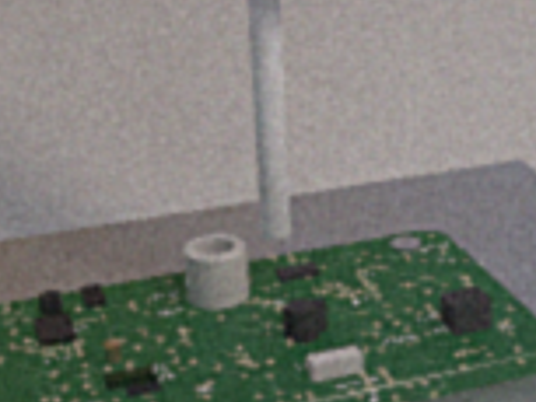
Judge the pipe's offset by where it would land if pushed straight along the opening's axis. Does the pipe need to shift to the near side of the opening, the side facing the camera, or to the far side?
near
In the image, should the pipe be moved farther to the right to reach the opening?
No
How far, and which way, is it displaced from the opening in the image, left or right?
13.9 mm right
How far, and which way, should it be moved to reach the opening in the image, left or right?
13.9 mm left
